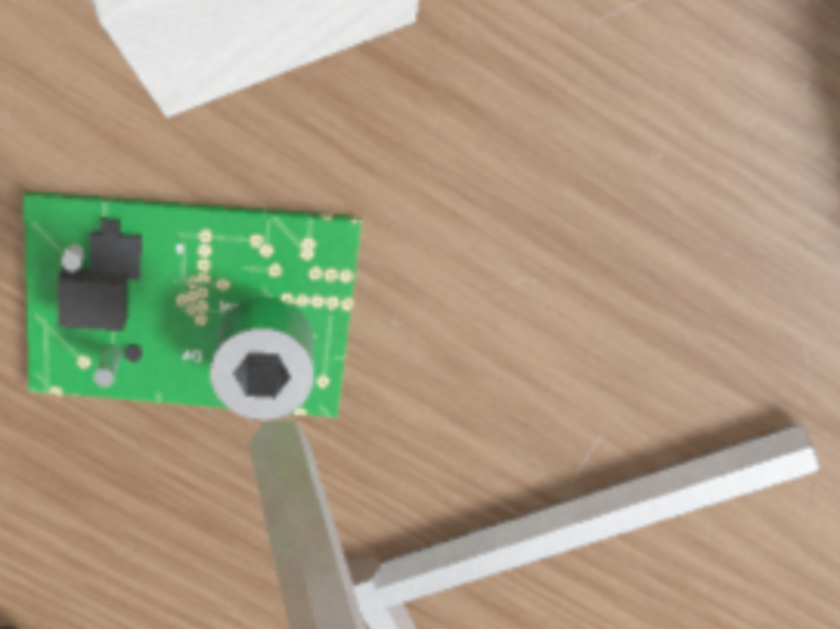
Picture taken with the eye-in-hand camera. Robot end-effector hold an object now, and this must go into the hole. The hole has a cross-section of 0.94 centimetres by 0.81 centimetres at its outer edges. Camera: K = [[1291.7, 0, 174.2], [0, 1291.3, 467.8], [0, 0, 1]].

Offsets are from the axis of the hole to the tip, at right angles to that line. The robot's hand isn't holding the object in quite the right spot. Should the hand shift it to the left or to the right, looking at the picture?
It should shift it to the left.

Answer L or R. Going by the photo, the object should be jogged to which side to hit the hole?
L

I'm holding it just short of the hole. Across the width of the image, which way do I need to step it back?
To the left.

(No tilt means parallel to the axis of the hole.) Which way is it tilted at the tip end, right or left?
left

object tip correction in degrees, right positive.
10
